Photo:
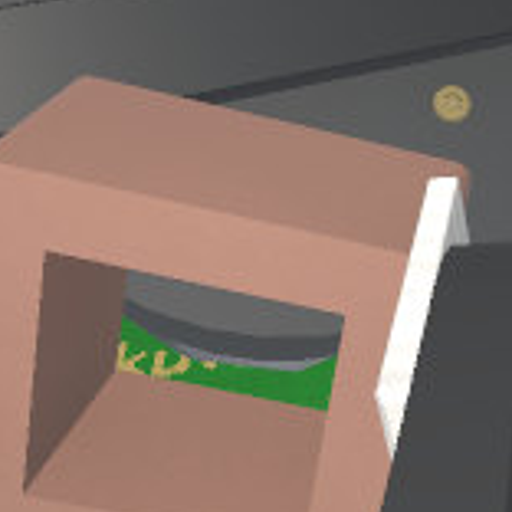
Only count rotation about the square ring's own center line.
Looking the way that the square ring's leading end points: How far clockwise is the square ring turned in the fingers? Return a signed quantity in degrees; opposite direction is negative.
19
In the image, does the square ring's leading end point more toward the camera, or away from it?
away
